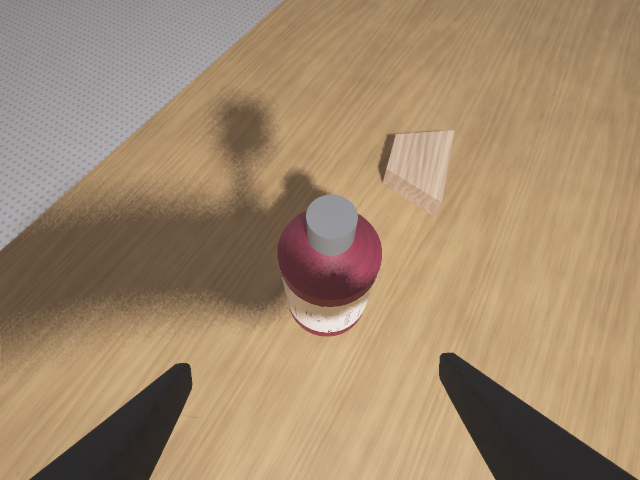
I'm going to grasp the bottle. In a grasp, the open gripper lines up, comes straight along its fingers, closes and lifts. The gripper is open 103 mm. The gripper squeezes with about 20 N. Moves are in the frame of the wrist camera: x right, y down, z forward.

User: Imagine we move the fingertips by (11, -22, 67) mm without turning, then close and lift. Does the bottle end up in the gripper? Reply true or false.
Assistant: false

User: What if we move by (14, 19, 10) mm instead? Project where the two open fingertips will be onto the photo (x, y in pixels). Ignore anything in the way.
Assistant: (231, 408) and (463, 398)

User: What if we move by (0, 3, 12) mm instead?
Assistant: (201, 371) and (430, 362)

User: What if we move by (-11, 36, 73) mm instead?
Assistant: (217, 387) and (382, 380)

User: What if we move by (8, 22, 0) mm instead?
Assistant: (210, 427) and (457, 416)
